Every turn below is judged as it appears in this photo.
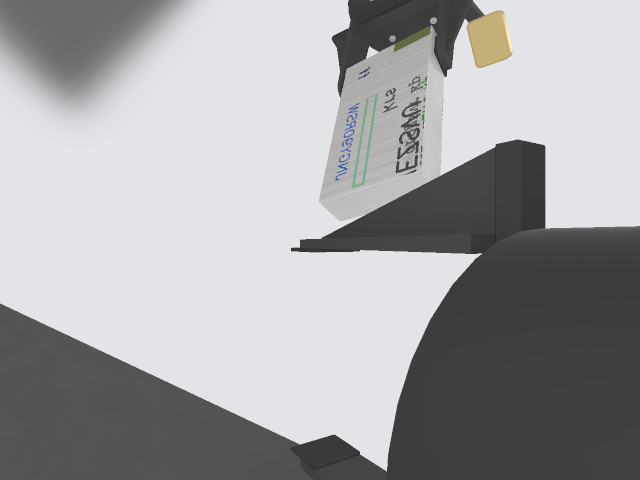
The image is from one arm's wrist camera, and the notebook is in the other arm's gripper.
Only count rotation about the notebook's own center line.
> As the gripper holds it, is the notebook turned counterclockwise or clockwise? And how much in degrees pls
Counterclockwise, 4.4°
